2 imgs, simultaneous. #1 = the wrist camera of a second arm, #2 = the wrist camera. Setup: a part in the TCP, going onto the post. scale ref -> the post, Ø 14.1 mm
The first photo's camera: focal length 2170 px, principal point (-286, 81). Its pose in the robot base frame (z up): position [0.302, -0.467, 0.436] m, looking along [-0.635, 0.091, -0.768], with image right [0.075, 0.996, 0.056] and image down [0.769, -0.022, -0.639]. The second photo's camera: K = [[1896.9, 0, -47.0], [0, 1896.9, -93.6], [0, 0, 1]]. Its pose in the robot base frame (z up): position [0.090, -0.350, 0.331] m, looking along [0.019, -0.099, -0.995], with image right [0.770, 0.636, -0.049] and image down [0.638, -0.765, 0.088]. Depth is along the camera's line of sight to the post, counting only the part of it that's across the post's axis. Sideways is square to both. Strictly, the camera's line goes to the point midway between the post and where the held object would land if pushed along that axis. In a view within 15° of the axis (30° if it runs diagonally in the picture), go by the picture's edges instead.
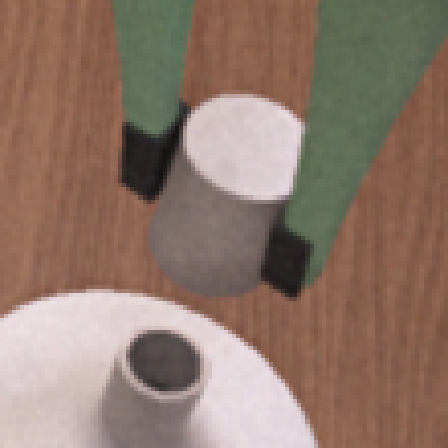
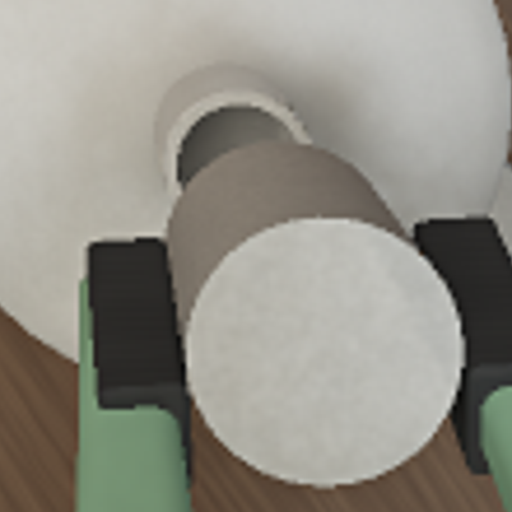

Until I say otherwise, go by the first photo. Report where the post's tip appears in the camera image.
(164, 360)
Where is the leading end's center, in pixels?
(209, 247)
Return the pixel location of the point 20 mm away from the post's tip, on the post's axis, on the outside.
(193, 287)
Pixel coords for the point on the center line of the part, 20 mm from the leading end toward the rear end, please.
(244, 162)
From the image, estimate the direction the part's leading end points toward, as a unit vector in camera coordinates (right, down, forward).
[-0.06, 0.64, 0.77]
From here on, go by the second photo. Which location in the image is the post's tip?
(239, 166)
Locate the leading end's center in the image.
(278, 253)
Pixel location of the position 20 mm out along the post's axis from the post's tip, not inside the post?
(263, 220)
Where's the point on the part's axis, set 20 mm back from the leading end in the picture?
(316, 335)
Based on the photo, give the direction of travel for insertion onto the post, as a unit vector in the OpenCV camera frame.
[0.05, -0.09, 0.99]
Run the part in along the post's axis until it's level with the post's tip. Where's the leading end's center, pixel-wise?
(239, 166)
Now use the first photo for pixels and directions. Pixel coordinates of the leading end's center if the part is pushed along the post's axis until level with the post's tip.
(164, 360)
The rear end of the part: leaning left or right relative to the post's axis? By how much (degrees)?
0°
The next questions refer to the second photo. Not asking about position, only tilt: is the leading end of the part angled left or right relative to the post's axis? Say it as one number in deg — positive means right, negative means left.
0
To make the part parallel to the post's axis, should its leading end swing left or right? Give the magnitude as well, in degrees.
0°
